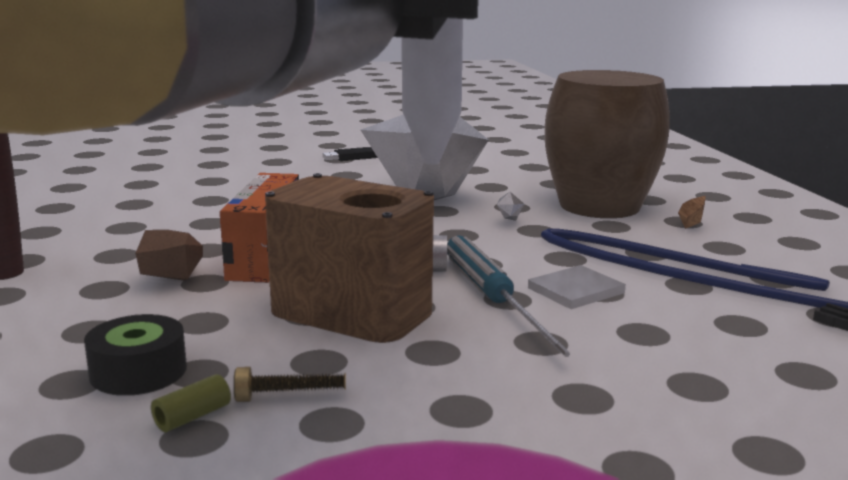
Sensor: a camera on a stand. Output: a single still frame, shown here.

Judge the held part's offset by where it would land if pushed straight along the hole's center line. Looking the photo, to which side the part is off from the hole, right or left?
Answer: Right
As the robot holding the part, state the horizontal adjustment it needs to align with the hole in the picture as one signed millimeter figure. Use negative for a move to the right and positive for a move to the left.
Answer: +30 mm
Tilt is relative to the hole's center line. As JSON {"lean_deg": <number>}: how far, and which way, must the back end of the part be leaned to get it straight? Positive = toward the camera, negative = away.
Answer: {"lean_deg": -2}
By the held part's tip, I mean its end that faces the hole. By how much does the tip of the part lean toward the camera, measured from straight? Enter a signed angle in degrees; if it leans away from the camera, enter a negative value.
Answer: -2°
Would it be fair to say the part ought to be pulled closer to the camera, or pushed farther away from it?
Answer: pushed
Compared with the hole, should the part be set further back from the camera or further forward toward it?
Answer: Further back
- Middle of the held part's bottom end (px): (431, 162)
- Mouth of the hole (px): (372, 198)
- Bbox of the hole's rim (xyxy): [343, 190, 401, 206]
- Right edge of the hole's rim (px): (401, 198)
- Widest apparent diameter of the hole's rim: 58 px
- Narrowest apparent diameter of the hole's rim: 17 px
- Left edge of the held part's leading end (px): (424, 162)
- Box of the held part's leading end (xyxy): [424, 160, 438, 164]
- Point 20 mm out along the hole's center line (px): (372, 160)
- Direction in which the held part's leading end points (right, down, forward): [0.00, 0.93, 0.37]
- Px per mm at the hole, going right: 1.9
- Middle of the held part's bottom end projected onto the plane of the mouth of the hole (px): (431, 204)
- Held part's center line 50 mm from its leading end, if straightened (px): (433, 60)
